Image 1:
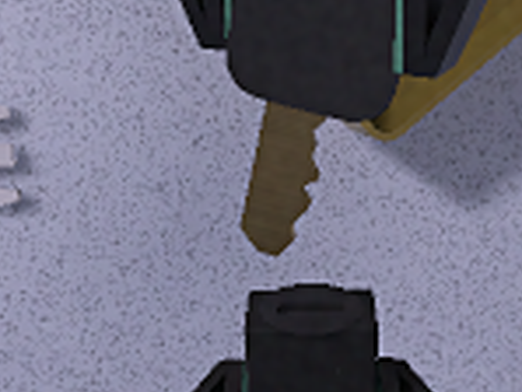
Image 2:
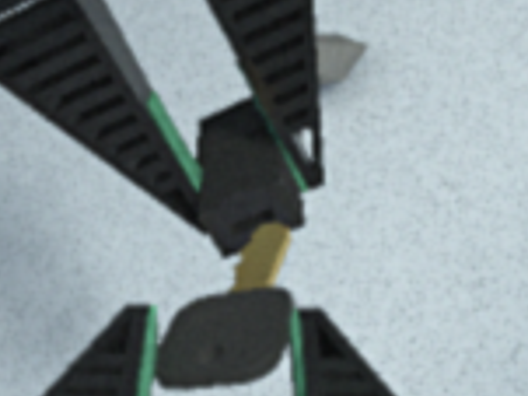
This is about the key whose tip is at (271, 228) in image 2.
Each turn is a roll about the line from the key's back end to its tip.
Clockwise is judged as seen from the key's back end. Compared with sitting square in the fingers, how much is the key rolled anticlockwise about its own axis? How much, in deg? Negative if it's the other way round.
+21
